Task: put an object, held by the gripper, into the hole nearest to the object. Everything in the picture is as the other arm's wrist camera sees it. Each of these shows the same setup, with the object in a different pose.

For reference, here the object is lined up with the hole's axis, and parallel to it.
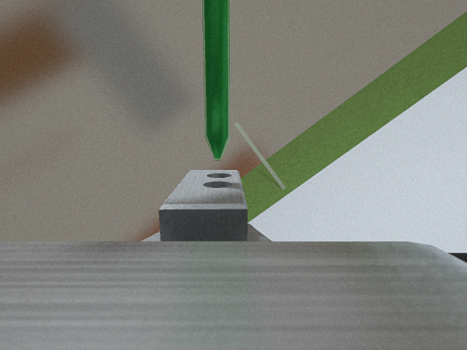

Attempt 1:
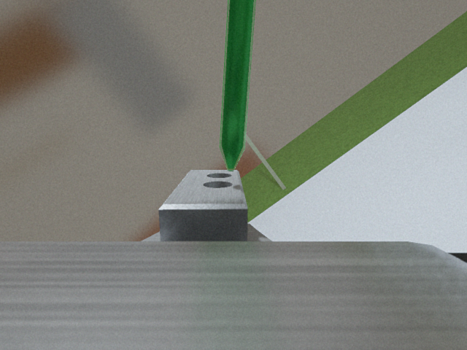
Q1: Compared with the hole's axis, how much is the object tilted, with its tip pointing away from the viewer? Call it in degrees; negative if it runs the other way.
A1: -1
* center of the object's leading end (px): [230, 170]
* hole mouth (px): [217, 184]
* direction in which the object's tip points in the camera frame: [-0.07, 0.98, 0.17]

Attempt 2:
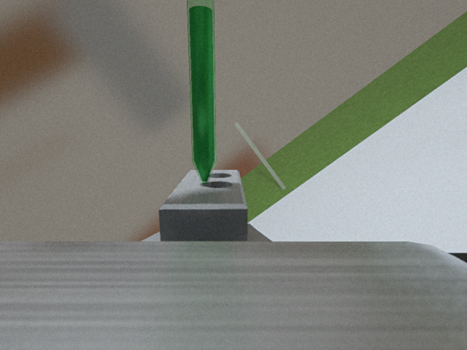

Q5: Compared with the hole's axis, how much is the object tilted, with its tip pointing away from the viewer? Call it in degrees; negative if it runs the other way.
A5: 0
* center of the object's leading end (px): [204, 183]
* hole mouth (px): [217, 184]
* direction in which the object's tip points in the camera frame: [0.00, 0.98, 0.19]
